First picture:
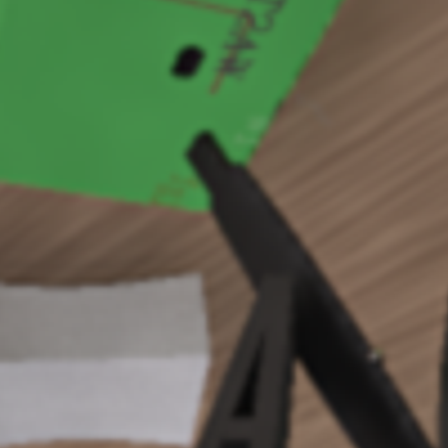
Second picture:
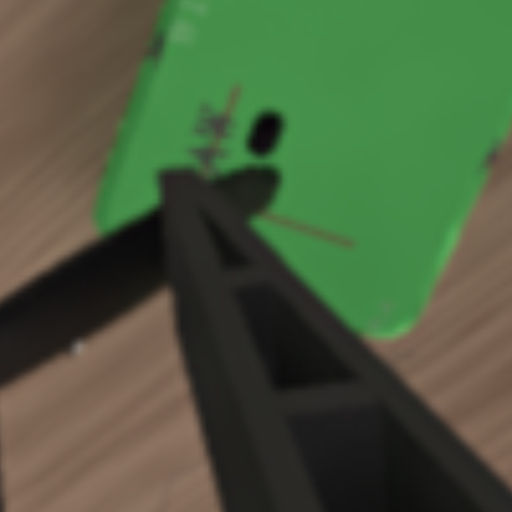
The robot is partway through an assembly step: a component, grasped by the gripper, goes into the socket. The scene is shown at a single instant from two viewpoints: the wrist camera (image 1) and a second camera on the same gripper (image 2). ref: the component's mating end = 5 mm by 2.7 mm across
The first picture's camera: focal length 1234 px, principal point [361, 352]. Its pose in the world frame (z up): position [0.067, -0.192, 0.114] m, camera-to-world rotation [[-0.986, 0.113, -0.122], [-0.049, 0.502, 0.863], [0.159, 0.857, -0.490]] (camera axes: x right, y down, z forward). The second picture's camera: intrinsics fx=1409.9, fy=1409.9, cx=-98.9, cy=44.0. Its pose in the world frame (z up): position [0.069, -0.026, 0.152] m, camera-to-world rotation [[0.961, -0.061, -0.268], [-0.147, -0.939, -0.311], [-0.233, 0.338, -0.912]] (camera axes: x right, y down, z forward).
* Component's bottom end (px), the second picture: [266, 186]

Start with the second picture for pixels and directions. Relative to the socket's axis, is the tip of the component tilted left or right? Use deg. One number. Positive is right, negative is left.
24

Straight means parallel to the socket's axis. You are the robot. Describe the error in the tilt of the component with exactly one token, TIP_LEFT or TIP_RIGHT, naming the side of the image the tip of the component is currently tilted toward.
TIP_RIGHT
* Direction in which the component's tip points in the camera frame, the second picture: [0.62, -0.17, 0.77]
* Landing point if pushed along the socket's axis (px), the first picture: [187, 61]
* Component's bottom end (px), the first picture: [197, 144]

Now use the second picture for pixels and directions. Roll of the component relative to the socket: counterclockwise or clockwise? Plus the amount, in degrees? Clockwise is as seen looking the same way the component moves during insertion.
Clockwise, 1 degree
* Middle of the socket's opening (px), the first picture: [188, 62]
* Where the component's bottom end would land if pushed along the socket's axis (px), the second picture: [265, 136]

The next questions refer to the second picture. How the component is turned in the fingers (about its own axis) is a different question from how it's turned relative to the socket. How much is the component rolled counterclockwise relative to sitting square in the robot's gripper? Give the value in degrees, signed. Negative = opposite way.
-31
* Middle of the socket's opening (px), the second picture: [265, 134]
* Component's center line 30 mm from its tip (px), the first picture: [342, 367]

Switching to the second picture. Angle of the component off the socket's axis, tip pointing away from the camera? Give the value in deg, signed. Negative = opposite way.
9
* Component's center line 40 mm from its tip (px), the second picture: [38, 321]
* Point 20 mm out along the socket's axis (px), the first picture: [205, 201]
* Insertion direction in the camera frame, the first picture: [-0.16, -0.86, 0.49]
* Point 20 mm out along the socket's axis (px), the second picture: [265, 221]

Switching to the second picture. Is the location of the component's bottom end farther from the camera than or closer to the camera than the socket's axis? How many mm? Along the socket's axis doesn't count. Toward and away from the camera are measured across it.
0 mm
